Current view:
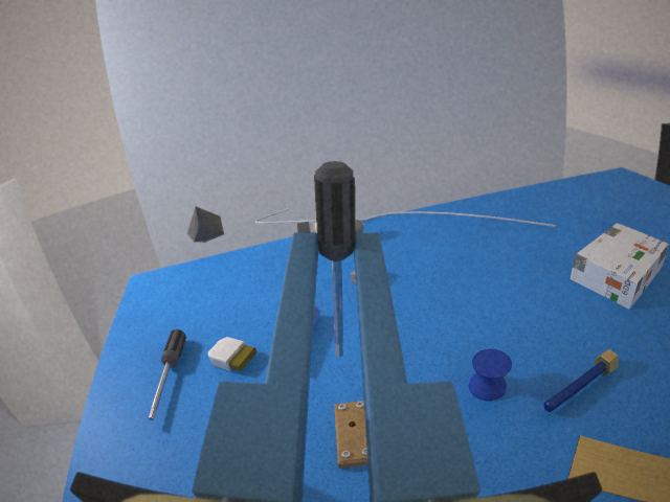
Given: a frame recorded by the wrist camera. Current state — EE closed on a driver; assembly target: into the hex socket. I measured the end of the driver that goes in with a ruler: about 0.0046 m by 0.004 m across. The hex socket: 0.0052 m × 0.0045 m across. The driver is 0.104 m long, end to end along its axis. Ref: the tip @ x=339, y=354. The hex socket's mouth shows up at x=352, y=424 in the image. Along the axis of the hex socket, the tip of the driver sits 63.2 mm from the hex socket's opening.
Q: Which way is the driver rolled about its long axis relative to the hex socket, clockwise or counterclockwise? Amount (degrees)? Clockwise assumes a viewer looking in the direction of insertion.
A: Unclear from this view: probably between 17° clockwise and 27° counterclockwise. I'd look again from closer, or from another side.
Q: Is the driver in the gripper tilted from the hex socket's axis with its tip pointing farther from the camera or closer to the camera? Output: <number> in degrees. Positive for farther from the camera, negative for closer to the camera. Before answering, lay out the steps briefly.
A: If it were straight, the driver would be seen about 47° from end-on
It's seen about 44° from end-on
Its back end leans 47 - 44 = 3° closer to the camera, so its tip points farther from the camera
Answer: +3
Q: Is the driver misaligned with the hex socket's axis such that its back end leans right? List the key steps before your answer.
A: Tip at x=339, y=354
50 mm back along its center line: x=337, y=278
If it were straight, that would be at x=326, y=276
The difference has a component of 10.0 px right
At about 2.16 px/mm, that's 10.0 / 2.16 = 4.6 mm
Its back end leans asin(4.6 / 50) = 5° that way, so its tip points left
Answer: Yes
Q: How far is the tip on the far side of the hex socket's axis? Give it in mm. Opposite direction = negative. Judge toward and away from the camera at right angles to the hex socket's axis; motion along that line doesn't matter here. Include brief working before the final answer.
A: Tip at x=339, y=354, hex socket at x=352, y=424
Gap along the axis ≈ 63.2 mm
Pushed straight in, it lands at x=350, y=423
Its miss has a component of 1.2 px farther from the camera
Scale that way ≈ 1.2 px/mm
Offset = 1.2 / 1.2 = 1.0 mm
Answer: +1.0
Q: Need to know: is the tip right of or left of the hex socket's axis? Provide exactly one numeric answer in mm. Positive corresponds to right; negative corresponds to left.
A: -0.7
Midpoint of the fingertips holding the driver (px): x=336, y=241
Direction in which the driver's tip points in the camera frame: [0.03, 0.86, 0.50]
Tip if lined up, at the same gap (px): x=340, y=355
